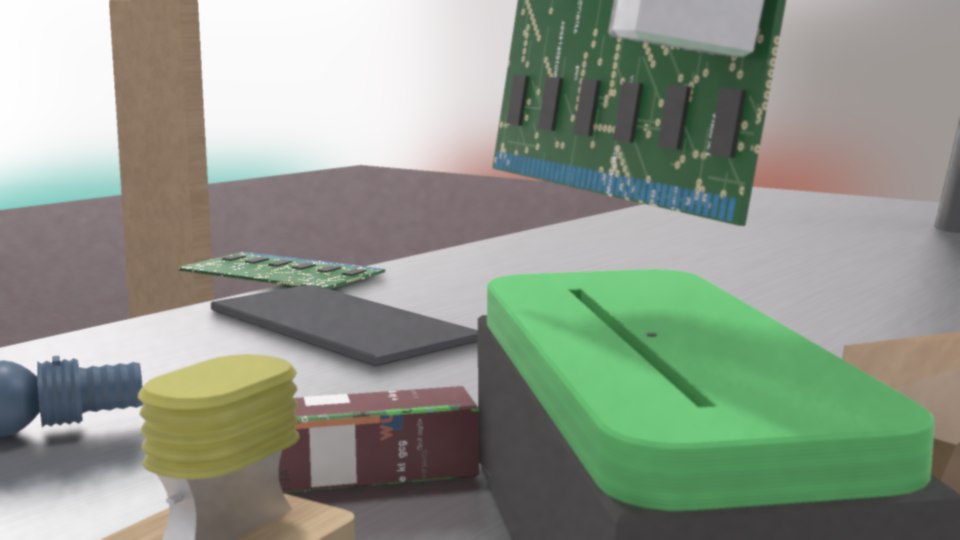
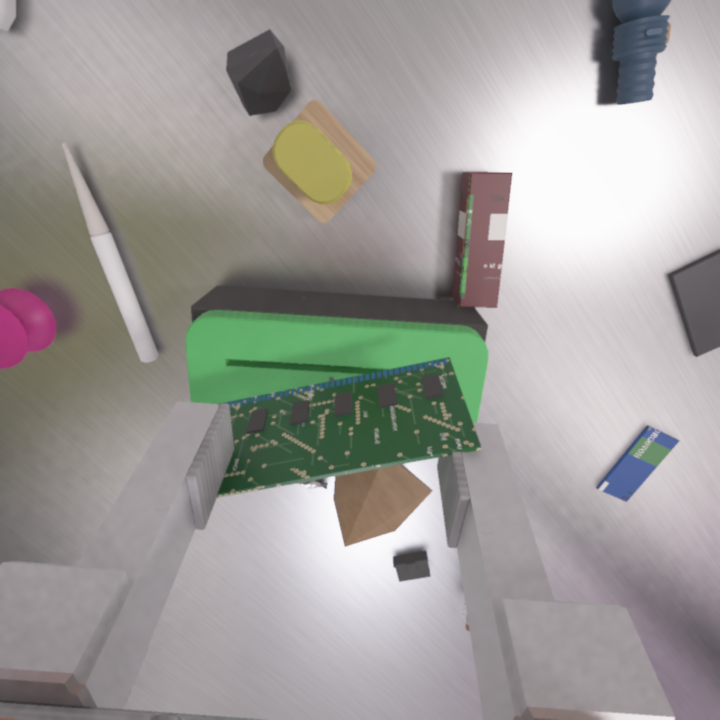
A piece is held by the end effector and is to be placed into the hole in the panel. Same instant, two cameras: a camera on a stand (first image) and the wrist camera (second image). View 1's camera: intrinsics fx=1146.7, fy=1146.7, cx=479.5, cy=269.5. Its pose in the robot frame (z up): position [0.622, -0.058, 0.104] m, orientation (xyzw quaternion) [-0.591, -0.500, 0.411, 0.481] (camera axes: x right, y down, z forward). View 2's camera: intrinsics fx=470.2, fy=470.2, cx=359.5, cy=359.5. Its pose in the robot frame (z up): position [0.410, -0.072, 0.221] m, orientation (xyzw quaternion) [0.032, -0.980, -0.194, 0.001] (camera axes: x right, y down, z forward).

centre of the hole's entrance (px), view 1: [628, 336]
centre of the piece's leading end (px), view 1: [596, 192]
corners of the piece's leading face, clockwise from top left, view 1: [496, 169], [502, 170], [737, 224], [729, 223]
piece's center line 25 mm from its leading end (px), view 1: [619, 56]
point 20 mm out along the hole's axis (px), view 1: [631, 232]
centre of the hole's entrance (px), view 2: [331, 368]
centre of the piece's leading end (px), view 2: [327, 383]
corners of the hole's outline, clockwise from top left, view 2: [226, 359], [436, 372], [435, 378], [227, 365]
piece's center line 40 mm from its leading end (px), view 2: [322, 468]
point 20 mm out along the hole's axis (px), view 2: [328, 391]
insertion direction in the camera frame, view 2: [0.01, -0.38, 0.92]
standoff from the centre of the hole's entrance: 28 mm
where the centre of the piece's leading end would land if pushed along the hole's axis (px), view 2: [332, 353]
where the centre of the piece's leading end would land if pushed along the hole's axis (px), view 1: [594, 338]

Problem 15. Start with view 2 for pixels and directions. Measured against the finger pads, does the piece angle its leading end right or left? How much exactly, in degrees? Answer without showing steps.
left, 3.7°

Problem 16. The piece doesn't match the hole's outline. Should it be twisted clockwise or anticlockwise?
clockwise

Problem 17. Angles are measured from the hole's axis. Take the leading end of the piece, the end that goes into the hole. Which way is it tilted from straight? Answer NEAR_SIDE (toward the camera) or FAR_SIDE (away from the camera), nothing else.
NEAR_SIDE

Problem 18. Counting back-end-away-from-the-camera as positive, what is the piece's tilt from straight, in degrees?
9.0 degrees

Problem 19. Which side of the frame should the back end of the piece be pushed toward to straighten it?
Left

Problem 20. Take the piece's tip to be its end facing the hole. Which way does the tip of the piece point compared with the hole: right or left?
Left

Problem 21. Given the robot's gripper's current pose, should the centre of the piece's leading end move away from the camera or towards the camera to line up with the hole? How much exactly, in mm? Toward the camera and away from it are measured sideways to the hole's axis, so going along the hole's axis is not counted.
away, 7 mm

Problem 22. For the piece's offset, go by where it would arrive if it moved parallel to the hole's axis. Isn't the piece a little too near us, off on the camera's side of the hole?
Yes

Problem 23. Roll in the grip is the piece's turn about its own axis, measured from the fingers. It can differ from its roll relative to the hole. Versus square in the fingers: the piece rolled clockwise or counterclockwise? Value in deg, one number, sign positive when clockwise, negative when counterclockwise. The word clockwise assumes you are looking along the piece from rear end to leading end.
-16.1
